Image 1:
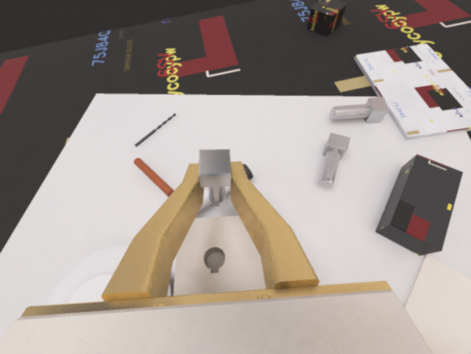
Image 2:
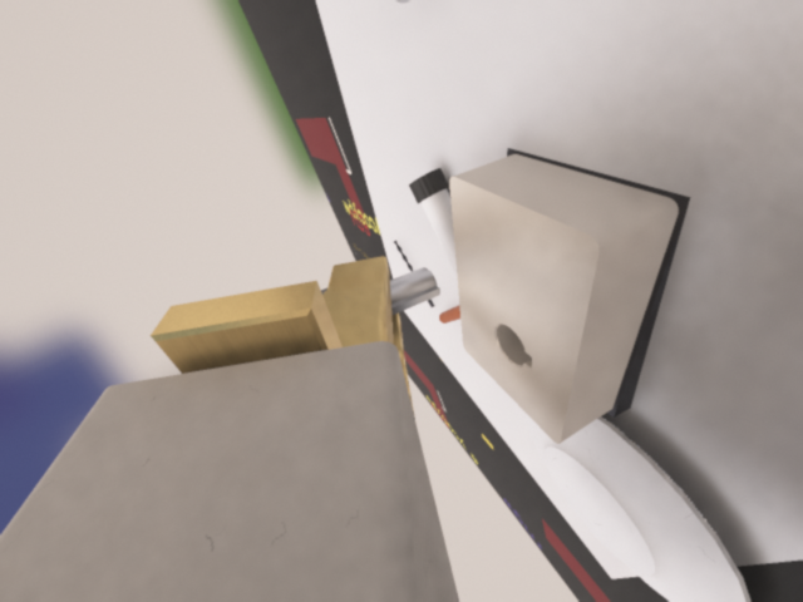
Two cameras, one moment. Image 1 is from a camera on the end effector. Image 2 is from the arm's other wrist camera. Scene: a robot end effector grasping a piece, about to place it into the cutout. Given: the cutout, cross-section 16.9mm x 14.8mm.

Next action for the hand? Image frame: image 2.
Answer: Move the piece 33.9 mm toward the bottom of the picture and 29.3 mm to the near side. Then slide it straight in.

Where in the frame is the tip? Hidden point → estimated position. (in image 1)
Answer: (216, 196)

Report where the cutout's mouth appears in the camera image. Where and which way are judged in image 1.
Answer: (214, 257)

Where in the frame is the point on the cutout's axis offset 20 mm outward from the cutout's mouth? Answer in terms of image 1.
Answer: (212, 253)

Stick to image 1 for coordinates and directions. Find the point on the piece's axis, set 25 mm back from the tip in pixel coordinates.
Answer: (215, 181)

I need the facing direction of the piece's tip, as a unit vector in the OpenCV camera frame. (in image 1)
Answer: [-0.06, 0.47, 0.88]

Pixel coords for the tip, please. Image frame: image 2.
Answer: (430, 281)

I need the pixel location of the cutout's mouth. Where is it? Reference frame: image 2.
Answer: (509, 345)

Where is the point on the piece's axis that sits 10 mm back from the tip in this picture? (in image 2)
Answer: (409, 289)

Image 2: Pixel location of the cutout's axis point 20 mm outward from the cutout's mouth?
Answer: (459, 373)

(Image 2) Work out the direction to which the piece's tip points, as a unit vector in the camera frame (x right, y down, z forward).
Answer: [0.88, -0.37, 0.30]

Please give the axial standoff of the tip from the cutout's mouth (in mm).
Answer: 3.6 mm

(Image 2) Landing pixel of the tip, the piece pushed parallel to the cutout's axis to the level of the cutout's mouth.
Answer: (437, 277)

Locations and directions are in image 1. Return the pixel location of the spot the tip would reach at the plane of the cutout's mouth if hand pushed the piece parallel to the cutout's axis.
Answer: (216, 198)

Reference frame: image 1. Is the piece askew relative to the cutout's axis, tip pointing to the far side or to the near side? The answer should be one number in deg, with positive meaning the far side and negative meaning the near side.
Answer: +1

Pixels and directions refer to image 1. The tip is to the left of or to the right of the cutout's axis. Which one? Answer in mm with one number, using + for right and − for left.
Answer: +12.1
